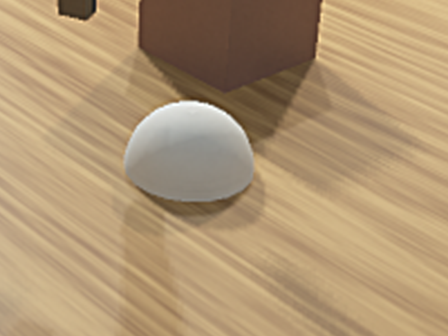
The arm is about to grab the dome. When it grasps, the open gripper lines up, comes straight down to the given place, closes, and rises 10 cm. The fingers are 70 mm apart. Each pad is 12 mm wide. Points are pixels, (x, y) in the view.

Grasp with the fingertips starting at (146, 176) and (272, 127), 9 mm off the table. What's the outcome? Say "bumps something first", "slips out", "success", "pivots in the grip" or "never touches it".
success
